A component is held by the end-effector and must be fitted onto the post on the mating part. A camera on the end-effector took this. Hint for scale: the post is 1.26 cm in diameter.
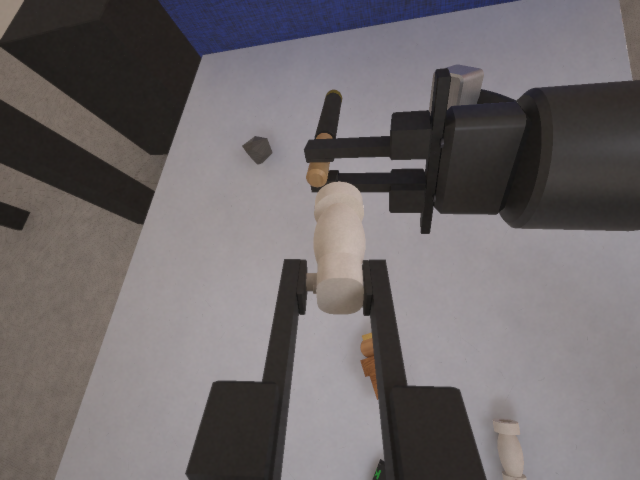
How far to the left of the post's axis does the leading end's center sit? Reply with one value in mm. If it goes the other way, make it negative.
-14.2

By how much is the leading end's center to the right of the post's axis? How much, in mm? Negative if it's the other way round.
14.2

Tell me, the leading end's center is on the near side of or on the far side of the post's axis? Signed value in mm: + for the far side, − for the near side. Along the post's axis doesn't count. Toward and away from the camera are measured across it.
-4.5

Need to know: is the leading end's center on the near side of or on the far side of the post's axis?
Near side

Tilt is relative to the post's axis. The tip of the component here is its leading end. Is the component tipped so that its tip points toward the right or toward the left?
Its tip points toward the left.

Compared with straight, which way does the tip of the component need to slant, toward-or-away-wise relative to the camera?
Toward the camera

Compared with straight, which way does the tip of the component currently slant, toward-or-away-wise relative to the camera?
Away from the camera

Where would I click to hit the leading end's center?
(338,202)

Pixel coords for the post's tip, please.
(316,180)

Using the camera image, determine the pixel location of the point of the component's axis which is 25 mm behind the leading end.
(339,233)

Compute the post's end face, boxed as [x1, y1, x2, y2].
[308, 173, 323, 186]

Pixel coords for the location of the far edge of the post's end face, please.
(315,186)

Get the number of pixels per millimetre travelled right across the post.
1.7

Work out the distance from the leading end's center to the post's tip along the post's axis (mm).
24.4

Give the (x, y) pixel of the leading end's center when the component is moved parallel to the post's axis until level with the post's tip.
(341,177)

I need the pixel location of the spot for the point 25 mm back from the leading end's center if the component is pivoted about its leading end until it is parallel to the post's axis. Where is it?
(335,234)

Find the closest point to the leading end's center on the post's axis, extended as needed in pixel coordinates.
(310,204)
